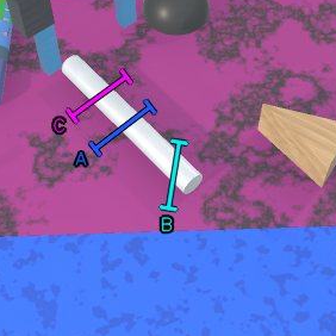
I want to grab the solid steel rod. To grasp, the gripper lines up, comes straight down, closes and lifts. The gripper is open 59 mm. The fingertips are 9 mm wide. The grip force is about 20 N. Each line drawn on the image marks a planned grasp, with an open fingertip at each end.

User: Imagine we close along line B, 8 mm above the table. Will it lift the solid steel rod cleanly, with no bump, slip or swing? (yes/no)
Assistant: no
